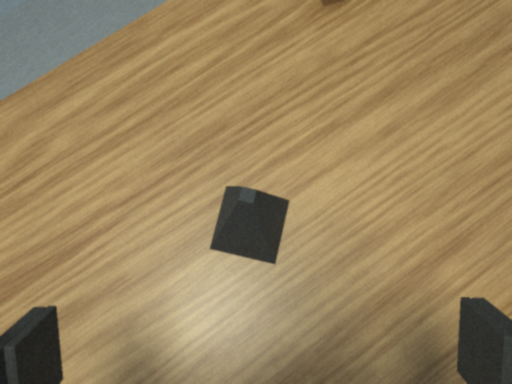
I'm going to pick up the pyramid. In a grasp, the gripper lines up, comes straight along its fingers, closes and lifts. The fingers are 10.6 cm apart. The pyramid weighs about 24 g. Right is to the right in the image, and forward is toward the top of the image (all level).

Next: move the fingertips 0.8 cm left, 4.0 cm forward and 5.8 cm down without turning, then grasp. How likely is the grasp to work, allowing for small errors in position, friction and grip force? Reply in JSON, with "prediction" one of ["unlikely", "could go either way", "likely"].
{"prediction": "could go either way"}

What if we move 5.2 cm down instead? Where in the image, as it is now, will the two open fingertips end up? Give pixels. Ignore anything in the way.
(116, 338) and (401, 331)

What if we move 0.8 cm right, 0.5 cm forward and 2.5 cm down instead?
(118, 322) and (449, 315)
